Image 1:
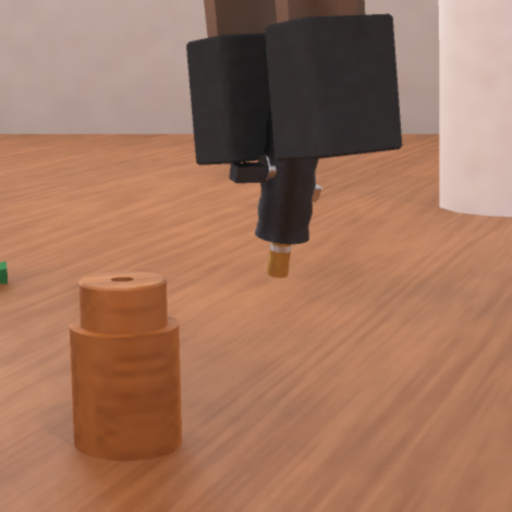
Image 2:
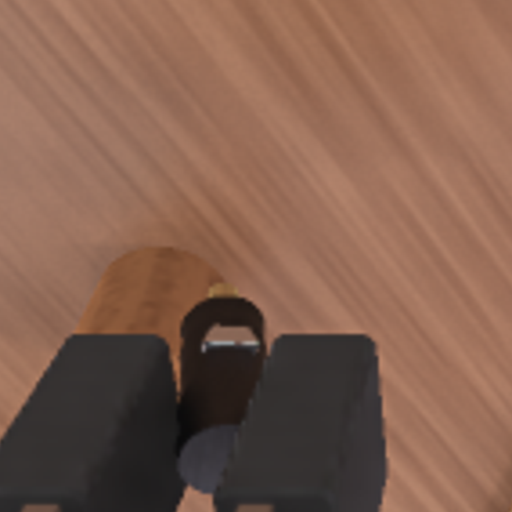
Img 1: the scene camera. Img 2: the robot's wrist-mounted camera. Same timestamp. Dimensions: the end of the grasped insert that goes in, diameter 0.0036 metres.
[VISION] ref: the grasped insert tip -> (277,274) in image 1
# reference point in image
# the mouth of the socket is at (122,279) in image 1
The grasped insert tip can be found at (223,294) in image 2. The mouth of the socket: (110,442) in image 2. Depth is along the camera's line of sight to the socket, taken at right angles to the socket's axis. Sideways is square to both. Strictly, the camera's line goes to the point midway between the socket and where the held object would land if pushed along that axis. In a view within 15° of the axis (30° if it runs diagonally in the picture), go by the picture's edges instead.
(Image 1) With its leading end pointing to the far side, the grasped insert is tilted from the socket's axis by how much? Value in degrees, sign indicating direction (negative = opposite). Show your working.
If it were straight, the grasped insert would be seen about 78° from end-on
It's seen about 71° from end-on
Its back end leans 78 - 71 = 7° to the near side, so its leading end points to the far side
Answer: +7

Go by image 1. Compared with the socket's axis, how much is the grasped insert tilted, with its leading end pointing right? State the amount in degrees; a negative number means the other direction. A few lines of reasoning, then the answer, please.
Leading end at (277,274)
20 mm back along its center line: (290,162)
If it were straight, that would be at (276,159)
The difference has a component of 12.9 px right
At about 6.06 px/mm, that's 12.9 / 6.06 = 2.1 mm
Its back end leans asin(2.1 / 20) = 6° that way, so its leading end points left
Answer: -6

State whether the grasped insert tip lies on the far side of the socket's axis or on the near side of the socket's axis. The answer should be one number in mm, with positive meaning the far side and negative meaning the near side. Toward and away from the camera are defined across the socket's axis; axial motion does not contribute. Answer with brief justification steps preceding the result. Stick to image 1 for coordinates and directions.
Image 1: leading end at (277,274), socket at (122,279)
Image 2: leading end at (223,294), socket at (110,442)
Let g be the gap along the axis, d the offset away from image 1's camera, and s the offset to the right in image 1
s ≈ 26.8 mm
In image 1 it looks 0.0 mm out along the axis: 0.98 g + 0.2 d - 0.01 s = 0.0
In image 2 it looks 6.0 mm across the axis (right is positive): -0.98 d + 0.21 s = 6.0
Solving: g = 0.4 mm, d = -0.4 mm
Answer: -0.4

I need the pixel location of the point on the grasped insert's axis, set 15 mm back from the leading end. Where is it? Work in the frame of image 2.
(223,373)

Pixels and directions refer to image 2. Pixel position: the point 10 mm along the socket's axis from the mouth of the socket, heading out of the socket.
(87,501)

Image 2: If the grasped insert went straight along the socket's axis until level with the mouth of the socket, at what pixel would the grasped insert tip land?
(223,292)

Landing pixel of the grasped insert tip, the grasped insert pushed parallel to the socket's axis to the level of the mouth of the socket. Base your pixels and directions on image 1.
(277,277)

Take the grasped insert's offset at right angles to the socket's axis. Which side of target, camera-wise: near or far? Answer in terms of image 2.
Near.
